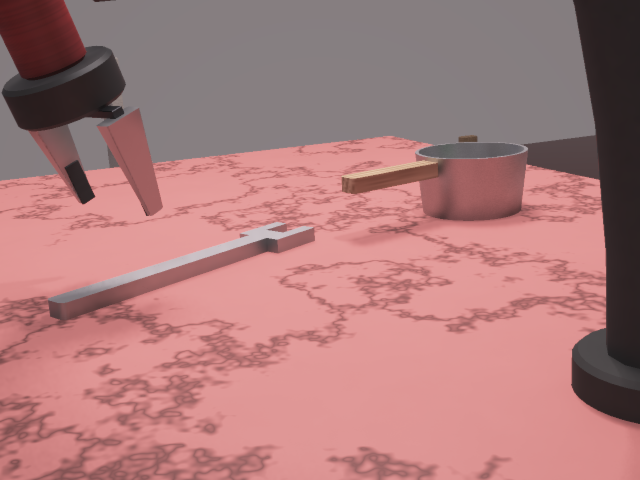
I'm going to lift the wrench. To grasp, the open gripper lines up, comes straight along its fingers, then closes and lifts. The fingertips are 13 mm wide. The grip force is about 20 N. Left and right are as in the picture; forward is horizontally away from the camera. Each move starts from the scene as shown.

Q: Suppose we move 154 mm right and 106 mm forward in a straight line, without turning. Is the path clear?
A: Yes.

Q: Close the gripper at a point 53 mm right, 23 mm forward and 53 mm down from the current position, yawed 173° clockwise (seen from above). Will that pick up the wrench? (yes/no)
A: yes

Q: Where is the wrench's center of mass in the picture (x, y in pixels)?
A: [202, 261]

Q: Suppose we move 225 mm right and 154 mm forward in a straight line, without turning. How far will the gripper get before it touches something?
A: All the way

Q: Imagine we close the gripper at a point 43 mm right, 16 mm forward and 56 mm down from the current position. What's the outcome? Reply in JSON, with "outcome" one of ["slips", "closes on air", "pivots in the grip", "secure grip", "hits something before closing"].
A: {"outcome": "secure grip"}

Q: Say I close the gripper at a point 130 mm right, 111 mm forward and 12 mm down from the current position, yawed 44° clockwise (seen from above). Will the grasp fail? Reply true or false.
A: true
